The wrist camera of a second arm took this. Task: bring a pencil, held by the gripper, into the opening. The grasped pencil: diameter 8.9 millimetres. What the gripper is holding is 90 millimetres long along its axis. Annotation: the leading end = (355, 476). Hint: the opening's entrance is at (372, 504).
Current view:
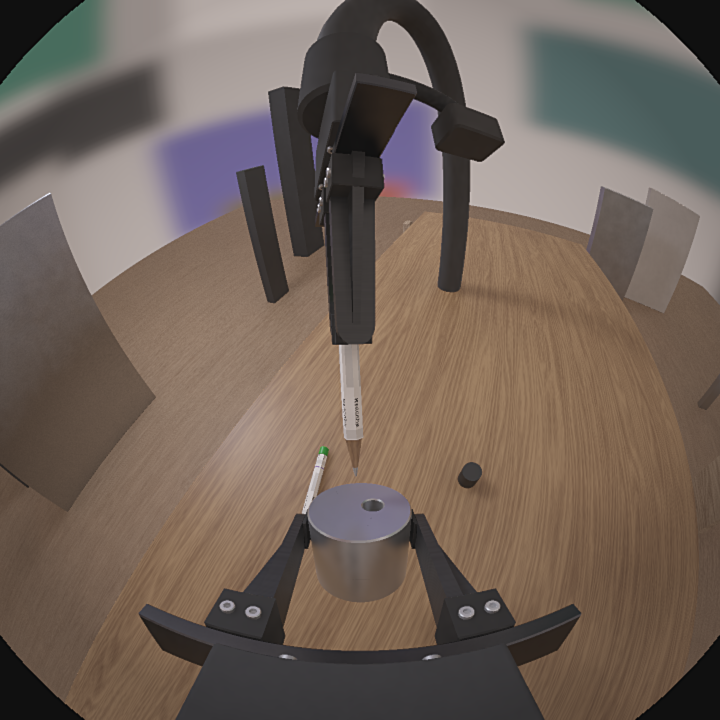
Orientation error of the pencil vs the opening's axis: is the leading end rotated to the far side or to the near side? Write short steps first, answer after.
If it were straight, the pencil would be seen about 61° from end-on
It's seen about 66° from end-on
Its back end leans 66 - 61 = 5° to the far side, so its leading end points to the near side
So: near side
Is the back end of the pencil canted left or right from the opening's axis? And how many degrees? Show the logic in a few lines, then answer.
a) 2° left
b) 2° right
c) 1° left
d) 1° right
Leading end at (355, 476)
50 mm back along its center line: (349, 369)
If it were straight, that would be at (352, 369)
The difference has a component of 3.4 px left
At about 2.33 px/mm, that's 3.4 / 2.33 = 1.5 mm
Its back end leans asin(1.5 / 50) = 2° that way, so its leading end points right
So: a
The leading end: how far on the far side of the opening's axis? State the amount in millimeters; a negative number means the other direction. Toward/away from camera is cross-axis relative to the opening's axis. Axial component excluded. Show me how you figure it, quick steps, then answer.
Leading end at (355, 476), opening at (372, 504)
Gap along the axis ≈ 14.3 mm
Pushed straight in, it lands at (356, 500)
Its miss has a component of 4.5 px to the far side
Scale that way ≈ 1.15 px/mm
Offset = 4.5 / 1.15 = 3.9 mm
So: 3.9
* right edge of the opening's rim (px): (383, 504)
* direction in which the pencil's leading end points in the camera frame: [0.05, 1.00, 0.02]
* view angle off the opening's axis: 55°
